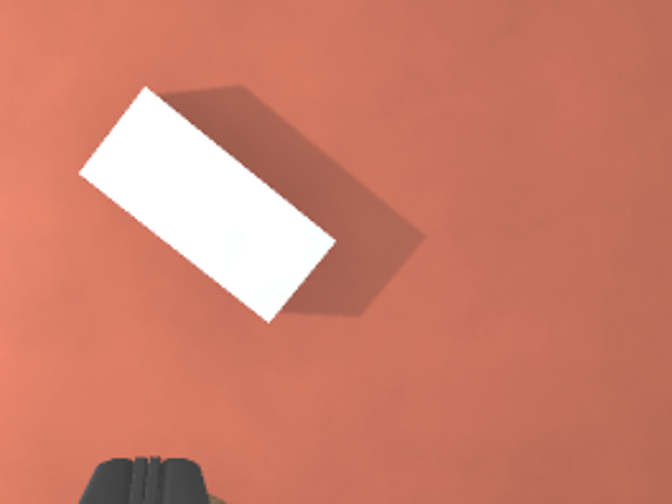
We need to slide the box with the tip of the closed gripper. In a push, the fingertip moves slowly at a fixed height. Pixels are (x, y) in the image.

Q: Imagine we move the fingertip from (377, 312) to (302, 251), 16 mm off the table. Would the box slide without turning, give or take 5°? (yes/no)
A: yes
